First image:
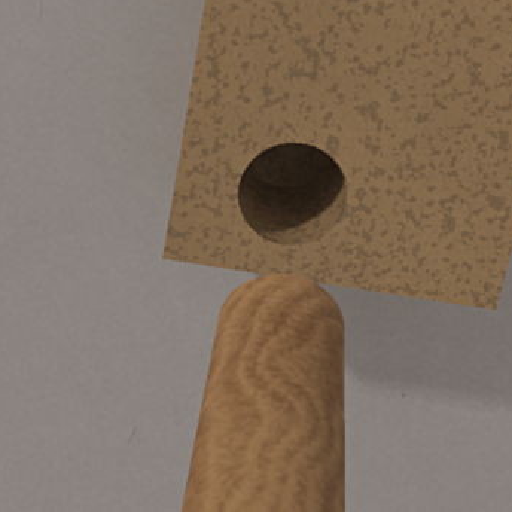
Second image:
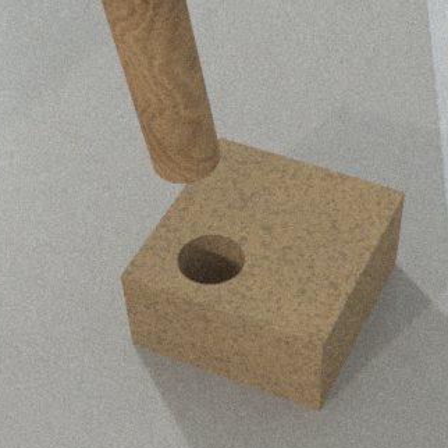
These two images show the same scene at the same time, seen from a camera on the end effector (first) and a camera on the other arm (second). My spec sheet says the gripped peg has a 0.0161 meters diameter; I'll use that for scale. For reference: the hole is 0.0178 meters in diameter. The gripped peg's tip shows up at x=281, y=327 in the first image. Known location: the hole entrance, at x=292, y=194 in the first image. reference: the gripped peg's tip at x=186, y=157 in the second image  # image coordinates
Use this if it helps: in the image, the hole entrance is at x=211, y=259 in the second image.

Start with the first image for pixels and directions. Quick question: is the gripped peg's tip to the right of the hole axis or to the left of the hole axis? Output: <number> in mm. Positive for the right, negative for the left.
-3.2
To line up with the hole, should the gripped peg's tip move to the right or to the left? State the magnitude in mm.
right, 3.2 mm
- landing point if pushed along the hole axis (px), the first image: x=274, y=213
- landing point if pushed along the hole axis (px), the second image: x=196, y=266
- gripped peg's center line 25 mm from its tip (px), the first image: x=267, y=473
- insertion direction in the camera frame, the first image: [-0.05, -0.29, 0.95]
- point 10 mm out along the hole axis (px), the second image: x=208, y=232
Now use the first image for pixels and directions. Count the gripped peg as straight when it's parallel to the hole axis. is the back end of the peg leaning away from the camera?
yes
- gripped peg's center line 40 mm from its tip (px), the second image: x=148, y=18
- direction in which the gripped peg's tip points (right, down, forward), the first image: [0.04, -0.40, 0.92]
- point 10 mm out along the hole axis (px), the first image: x=295, y=219
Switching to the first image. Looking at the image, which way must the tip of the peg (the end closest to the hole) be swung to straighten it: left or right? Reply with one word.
left
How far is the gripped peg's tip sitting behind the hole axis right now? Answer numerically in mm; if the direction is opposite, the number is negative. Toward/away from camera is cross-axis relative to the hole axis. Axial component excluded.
3.0
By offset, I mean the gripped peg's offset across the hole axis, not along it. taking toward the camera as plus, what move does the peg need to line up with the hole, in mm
+3.0 mm
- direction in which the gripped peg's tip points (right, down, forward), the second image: [0.12, 0.52, 0.85]
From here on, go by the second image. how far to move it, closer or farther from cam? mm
farther, 2.1 mm
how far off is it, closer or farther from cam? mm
closer, 2.1 mm
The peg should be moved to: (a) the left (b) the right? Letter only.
b
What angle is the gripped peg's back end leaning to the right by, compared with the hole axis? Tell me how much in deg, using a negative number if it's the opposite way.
-7
